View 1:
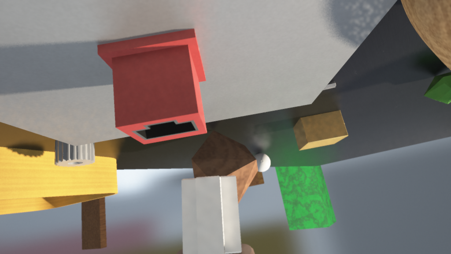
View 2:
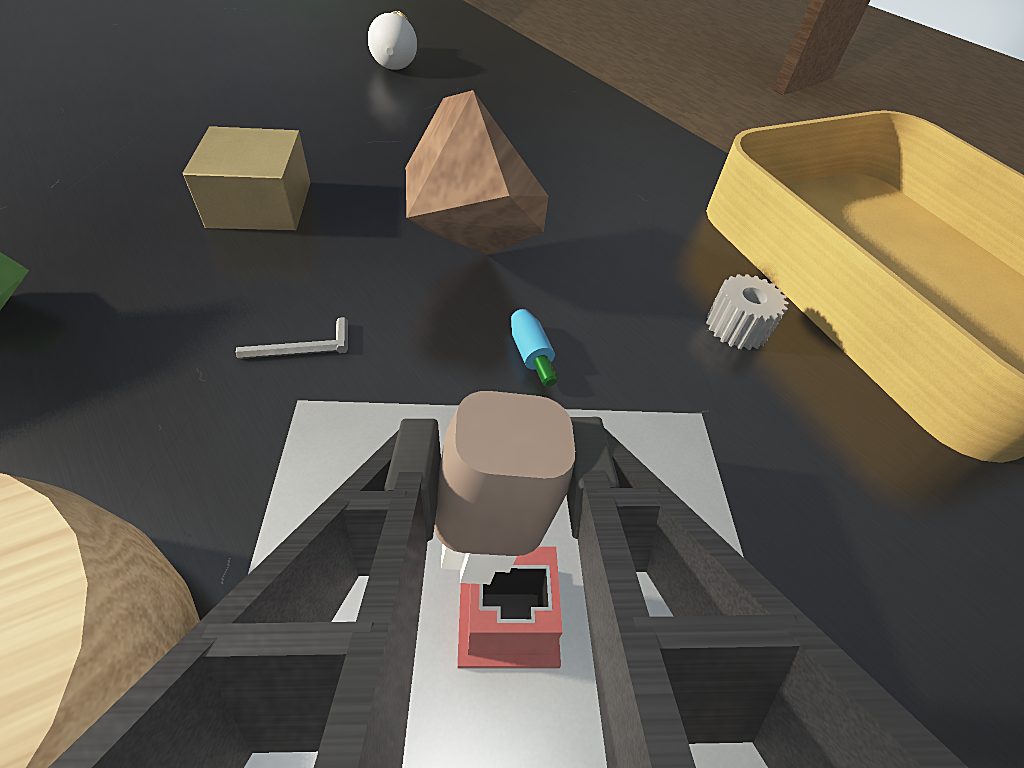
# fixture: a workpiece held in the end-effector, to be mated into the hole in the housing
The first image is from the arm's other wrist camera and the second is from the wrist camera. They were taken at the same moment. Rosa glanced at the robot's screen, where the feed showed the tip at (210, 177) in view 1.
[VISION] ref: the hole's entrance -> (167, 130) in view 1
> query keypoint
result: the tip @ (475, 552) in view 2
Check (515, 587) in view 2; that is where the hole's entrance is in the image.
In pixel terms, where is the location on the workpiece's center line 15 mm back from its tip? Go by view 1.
(213, 250)
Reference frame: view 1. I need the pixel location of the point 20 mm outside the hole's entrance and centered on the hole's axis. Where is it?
(178, 221)
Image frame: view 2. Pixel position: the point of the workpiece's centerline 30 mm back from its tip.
(506, 458)
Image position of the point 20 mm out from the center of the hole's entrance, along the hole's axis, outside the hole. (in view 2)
(525, 543)
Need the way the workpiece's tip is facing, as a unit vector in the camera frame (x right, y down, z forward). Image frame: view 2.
[-0.19, 0.64, 0.75]
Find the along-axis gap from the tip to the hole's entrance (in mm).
12 mm
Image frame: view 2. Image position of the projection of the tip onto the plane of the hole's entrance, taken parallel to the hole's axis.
(473, 577)
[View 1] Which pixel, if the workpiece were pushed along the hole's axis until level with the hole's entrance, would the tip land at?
(202, 126)
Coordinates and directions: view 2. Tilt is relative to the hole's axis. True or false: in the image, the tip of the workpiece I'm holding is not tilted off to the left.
False
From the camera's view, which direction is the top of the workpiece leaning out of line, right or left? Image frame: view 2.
Right
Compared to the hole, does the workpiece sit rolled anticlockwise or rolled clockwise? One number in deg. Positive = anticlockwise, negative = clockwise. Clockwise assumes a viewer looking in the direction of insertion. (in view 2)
0
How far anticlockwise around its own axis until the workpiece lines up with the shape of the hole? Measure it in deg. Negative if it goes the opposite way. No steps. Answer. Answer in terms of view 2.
0
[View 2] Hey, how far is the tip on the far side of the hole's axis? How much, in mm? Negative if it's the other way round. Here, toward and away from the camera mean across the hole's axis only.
0
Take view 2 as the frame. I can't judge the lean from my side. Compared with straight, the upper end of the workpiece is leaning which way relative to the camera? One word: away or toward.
away
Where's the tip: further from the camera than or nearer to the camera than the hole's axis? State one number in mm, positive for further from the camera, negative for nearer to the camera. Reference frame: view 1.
0
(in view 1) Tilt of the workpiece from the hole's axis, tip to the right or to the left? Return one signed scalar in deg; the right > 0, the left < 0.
6
